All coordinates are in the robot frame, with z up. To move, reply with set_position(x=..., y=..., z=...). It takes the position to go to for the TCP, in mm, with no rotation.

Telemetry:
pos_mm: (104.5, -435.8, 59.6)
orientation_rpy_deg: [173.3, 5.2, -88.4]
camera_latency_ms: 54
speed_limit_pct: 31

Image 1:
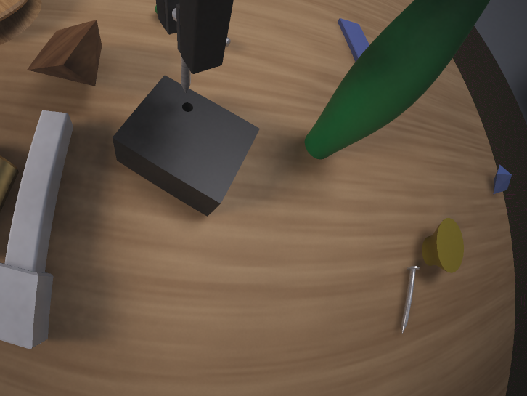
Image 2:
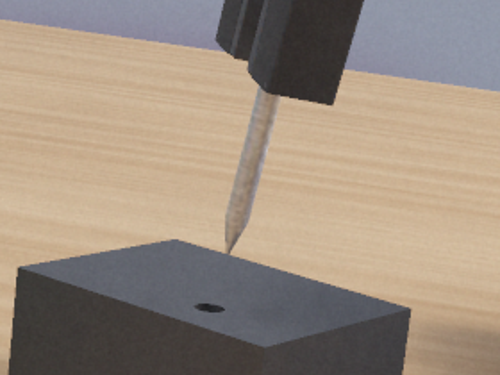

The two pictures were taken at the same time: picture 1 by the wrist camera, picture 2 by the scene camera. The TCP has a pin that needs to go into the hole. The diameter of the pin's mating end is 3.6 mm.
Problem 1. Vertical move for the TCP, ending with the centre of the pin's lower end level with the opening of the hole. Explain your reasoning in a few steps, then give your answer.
Now at (104.5, -435.8, 59.6)
Move by (0.0, 0.0, -8.8)
x: 104.5 + 0.0 = 104.5
y: -435.8 + 0.0 = -435.8
z: 59.6 - 8.8 = 50.8
Final answer: set_position(x=104.5, y=-435.8, z=50.8)

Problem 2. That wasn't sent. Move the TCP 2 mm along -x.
set_position(x=102.5, y=-435.8, z=59.6)
